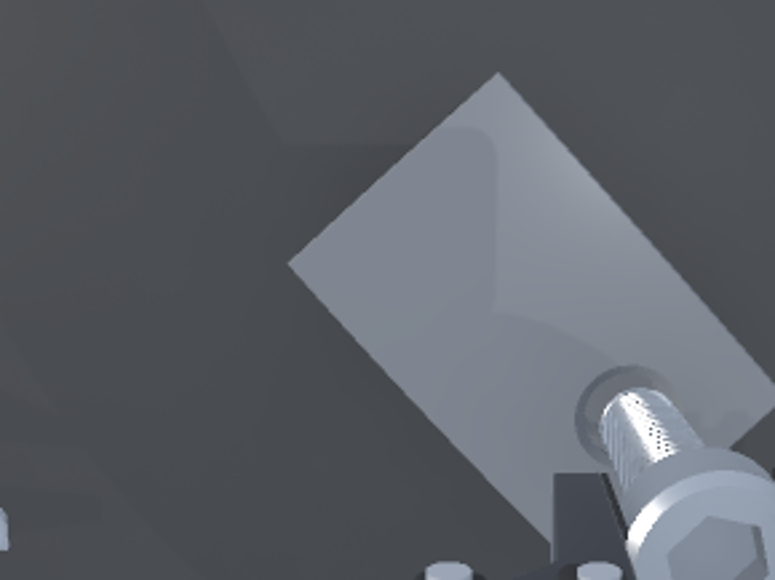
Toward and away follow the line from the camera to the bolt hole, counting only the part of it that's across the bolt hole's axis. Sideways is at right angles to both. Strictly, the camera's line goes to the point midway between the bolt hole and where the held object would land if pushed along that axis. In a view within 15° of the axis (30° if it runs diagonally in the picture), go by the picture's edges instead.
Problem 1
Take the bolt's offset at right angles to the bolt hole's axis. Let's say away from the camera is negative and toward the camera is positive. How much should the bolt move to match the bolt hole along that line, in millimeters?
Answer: +1.8 mm
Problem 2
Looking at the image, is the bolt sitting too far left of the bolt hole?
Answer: No
